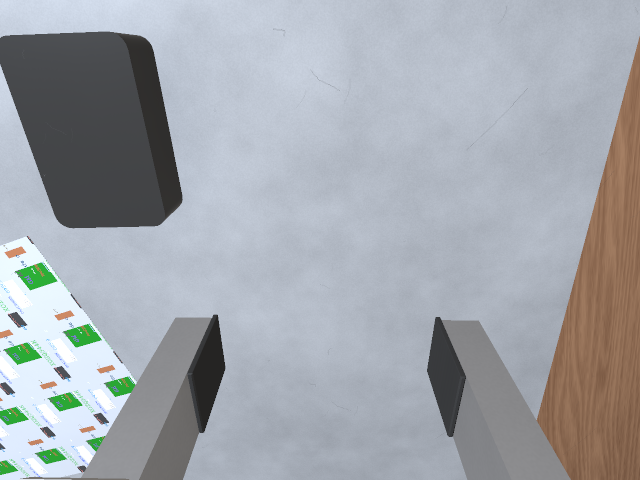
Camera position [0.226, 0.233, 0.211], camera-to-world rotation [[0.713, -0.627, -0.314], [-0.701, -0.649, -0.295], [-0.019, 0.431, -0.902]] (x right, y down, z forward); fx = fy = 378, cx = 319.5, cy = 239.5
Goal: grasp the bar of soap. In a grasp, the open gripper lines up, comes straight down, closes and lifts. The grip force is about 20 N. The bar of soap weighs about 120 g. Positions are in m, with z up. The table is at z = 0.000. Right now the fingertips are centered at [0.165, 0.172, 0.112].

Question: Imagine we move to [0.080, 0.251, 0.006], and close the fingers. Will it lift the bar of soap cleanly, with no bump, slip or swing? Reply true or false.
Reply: false

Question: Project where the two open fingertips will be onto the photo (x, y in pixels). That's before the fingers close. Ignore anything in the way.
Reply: [73, 224] and [189, 225]

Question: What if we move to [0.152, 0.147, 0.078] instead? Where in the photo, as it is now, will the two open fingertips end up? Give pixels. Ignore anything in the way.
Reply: [265, 338] and [422, 339]

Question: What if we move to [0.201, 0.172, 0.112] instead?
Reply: [294, 279] and [523, 281]

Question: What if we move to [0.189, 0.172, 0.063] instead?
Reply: [285, 236] and [447, 237]

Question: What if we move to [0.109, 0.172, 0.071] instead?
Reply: [169, 349] and [314, 351]

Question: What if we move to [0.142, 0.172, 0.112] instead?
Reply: [181, 377] and [378, 379]

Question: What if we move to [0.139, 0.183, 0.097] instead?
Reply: [164, 336] and [347, 338]

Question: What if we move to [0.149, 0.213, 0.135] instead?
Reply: [36, 345] and [303, 349]

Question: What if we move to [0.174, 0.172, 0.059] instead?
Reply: [263, 253] and [418, 254]
